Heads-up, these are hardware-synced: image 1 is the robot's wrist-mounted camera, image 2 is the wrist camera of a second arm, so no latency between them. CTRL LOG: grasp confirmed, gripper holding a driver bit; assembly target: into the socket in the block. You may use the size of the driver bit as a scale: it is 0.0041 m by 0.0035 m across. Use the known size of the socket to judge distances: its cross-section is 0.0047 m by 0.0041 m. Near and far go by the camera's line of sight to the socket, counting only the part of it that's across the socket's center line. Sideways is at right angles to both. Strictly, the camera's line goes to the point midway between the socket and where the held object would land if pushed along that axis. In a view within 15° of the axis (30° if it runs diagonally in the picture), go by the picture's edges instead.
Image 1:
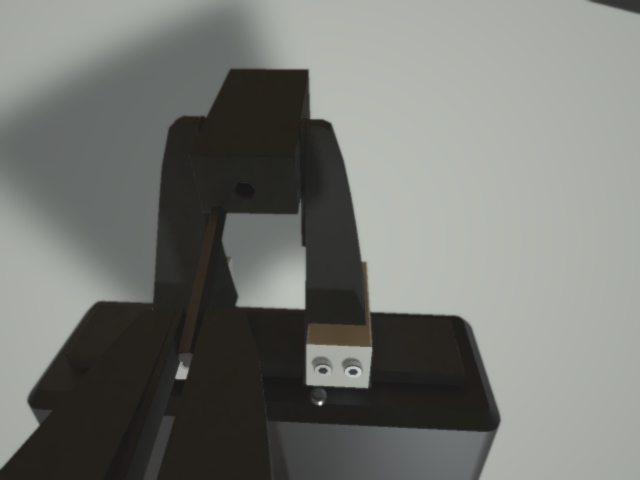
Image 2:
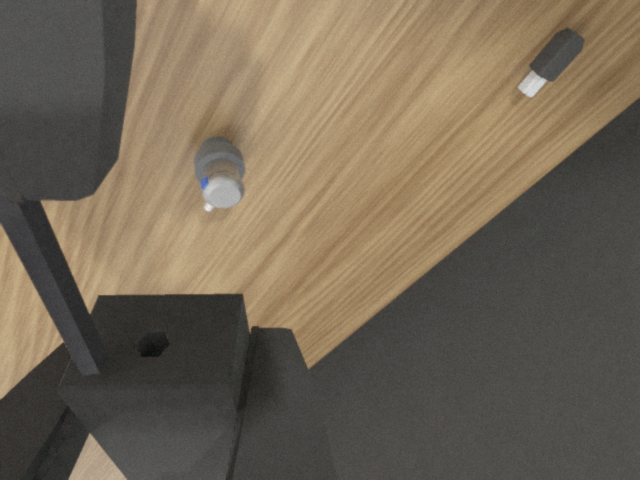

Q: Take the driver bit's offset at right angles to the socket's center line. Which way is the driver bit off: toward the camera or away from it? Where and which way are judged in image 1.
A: Away from the camera, 6 mm.
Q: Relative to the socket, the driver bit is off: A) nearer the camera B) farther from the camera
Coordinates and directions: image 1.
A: B
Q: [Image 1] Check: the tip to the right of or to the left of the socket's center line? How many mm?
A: 4 mm left
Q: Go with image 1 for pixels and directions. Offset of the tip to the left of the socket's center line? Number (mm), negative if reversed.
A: 4
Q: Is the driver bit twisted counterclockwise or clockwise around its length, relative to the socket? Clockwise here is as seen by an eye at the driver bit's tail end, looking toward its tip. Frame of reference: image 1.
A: counterclockwise
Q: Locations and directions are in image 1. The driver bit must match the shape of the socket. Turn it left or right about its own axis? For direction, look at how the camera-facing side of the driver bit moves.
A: right
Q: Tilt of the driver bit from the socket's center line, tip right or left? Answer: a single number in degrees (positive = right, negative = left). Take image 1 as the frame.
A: -4
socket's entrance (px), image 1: [244, 191]
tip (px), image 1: [218, 212]
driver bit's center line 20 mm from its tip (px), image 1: [205, 276]
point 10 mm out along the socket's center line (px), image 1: [236, 219]
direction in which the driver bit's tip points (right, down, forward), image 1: [-0.03, -0.67, 0.74]
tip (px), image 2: [93, 363]
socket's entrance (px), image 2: [152, 342]
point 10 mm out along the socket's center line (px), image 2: [132, 297]
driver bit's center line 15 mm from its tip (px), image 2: [57, 288]
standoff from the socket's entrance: 2 mm
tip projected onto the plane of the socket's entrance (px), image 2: [98, 371]
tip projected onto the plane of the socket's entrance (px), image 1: [220, 206]
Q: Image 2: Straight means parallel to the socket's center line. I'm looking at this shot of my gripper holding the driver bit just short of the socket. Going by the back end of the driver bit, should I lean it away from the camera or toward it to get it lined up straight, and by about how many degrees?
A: Away from the camera, 3°
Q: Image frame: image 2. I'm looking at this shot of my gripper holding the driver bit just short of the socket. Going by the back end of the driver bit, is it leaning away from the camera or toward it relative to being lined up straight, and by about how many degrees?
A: Toward the camera, 3°
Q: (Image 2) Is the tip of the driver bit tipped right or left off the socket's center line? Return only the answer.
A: left
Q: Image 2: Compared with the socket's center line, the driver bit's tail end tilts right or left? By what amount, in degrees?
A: 4 degrees right
